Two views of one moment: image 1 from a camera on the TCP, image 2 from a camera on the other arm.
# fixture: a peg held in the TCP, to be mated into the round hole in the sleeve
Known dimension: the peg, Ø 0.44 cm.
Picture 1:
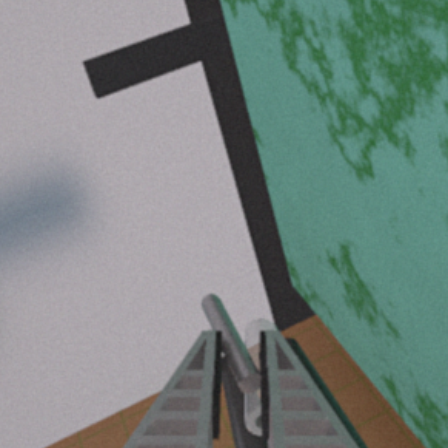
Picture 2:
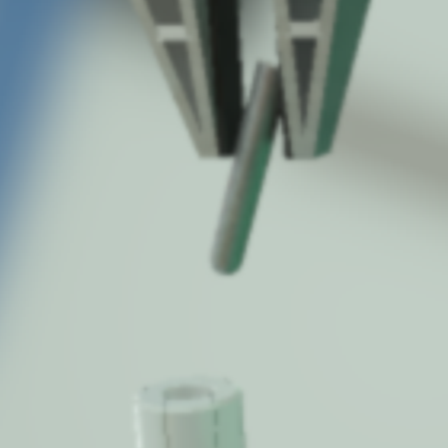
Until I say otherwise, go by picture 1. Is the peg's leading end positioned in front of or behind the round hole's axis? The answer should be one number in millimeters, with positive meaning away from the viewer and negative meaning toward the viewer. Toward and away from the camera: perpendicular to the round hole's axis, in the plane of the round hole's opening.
-37.2
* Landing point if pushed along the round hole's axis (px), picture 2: (223, 297)
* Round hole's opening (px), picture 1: (265, 422)
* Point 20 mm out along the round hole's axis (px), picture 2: (171, 174)
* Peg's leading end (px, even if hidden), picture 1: (208, 298)
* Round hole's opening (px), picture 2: (188, 391)
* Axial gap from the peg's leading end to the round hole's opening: 3.1 mm

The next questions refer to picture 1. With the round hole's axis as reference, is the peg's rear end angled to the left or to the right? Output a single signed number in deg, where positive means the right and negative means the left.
19

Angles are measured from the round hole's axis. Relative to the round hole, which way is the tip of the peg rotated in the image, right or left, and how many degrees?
Left, 19 degrees
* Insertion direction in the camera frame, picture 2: [0.02, 0.97, 0.25]
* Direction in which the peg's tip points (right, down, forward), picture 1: [-0.32, -0.35, 0.88]
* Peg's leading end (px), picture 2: (222, 274)
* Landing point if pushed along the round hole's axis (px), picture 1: (209, 290)
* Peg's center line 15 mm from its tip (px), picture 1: (229, 340)

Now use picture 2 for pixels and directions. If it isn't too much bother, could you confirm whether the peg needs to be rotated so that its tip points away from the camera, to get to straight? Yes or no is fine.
No

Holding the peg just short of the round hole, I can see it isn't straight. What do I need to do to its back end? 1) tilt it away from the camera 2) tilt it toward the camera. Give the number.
1
